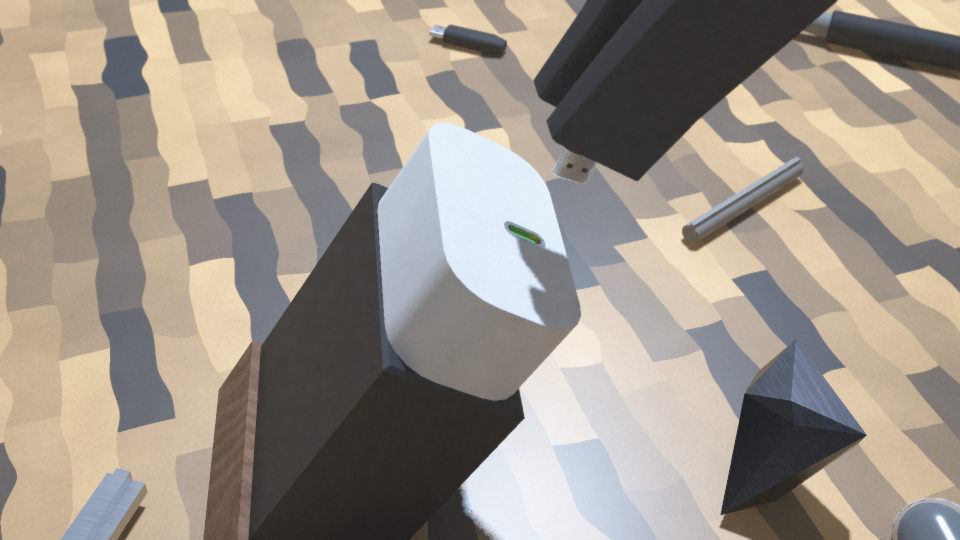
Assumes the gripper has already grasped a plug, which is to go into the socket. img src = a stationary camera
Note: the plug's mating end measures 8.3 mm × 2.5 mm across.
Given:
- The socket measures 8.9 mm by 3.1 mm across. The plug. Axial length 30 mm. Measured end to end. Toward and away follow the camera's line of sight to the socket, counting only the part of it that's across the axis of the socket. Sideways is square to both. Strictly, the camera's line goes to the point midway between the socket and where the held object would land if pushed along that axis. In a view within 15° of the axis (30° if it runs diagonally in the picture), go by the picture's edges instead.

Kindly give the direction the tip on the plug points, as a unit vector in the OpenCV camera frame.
[-0.40, 0.76, 0.51]

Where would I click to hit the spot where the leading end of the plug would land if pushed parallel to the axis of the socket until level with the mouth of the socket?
(528, 227)

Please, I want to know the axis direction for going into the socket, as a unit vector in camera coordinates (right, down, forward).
[-0.54, 0.67, 0.52]

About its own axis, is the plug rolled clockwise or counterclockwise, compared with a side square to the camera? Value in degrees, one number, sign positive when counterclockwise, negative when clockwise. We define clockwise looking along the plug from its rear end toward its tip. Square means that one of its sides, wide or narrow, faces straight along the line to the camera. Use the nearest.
28

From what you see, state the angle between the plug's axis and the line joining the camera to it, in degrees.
67°

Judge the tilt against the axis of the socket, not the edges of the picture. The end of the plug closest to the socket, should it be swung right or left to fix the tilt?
It should be swung left.

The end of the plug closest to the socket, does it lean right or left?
It leans right.

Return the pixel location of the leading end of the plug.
(568, 177)

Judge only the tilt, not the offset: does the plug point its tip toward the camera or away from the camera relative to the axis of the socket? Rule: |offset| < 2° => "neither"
neither

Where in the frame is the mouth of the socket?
(524, 234)

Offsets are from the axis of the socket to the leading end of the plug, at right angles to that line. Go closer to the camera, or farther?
Closer.

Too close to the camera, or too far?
Too far.
